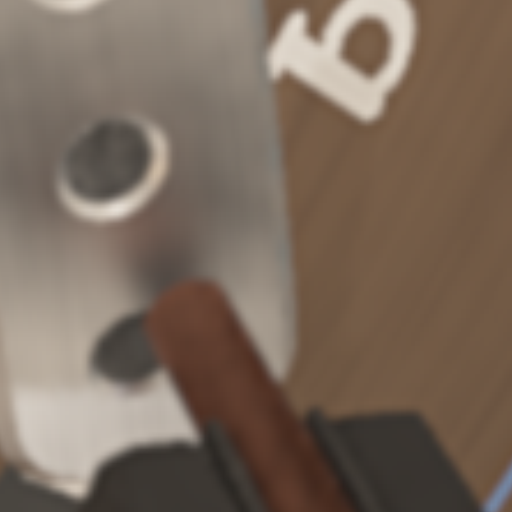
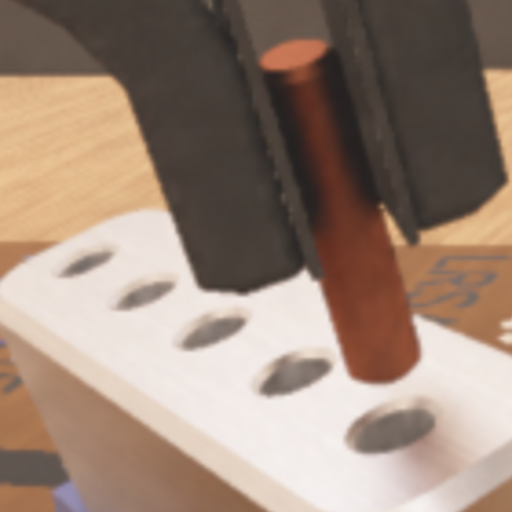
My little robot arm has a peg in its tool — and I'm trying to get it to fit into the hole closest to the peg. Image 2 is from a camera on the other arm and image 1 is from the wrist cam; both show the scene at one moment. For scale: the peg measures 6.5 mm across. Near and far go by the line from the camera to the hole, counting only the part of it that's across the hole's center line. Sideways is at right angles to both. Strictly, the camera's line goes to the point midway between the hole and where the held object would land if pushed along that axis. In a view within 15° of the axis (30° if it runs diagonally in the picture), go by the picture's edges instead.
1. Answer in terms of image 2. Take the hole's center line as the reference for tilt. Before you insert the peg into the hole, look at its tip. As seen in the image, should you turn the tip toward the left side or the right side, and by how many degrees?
The right side, 3 degrees
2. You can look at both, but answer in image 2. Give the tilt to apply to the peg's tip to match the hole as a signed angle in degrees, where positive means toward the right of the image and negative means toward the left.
+3°
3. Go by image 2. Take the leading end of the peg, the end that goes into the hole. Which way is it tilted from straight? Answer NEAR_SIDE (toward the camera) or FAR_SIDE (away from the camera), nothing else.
FAR_SIDE
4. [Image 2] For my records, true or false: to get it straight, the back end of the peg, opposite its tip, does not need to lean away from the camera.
False
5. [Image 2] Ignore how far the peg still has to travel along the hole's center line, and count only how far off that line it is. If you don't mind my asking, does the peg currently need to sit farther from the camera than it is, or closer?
closer
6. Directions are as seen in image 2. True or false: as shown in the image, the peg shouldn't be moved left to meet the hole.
False
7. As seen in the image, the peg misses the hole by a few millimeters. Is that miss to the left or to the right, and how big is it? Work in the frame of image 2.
To the right, 1 mm
